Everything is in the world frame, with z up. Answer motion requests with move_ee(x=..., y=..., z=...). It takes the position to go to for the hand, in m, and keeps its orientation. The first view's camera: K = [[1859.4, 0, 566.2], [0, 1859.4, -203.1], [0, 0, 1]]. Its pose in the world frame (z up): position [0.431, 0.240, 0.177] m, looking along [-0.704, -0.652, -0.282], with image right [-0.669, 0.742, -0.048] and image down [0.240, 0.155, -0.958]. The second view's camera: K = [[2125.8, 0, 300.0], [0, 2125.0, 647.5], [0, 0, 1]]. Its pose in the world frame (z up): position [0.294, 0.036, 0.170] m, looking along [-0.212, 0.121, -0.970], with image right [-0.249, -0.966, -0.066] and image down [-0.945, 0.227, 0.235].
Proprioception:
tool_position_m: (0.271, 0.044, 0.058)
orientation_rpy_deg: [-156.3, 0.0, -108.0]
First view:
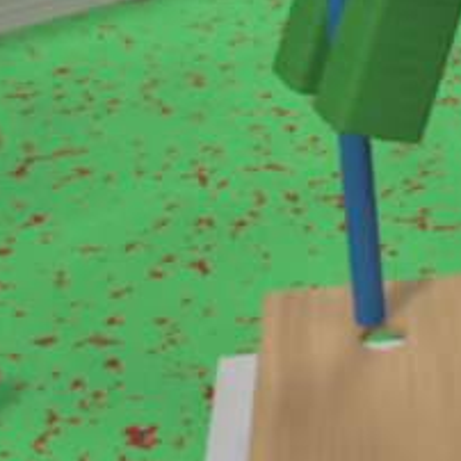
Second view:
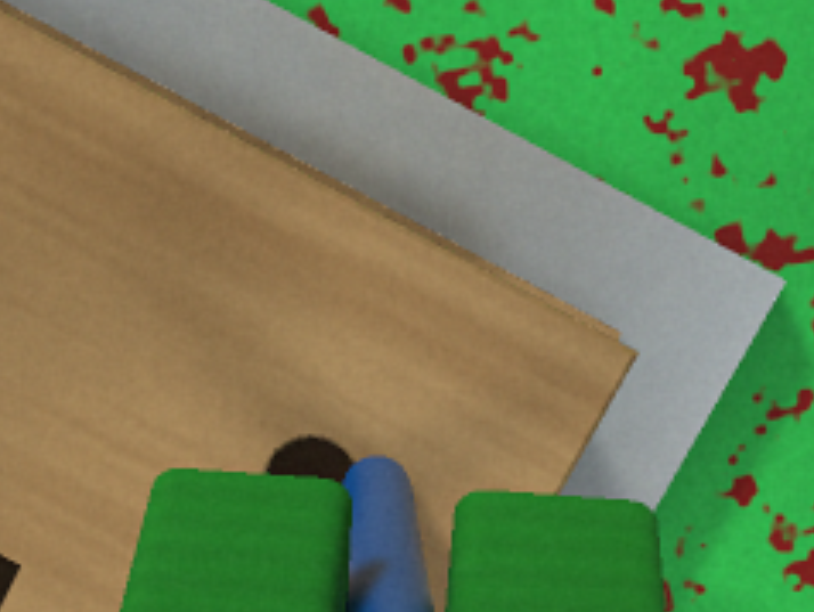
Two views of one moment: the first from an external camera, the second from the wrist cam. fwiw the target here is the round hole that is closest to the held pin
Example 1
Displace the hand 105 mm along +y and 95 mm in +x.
move_ee(x=0.366, y=0.149, z=0.058)
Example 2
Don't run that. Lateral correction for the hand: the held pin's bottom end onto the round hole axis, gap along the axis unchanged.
move_ee(x=0.272, y=0.048, z=0.058)
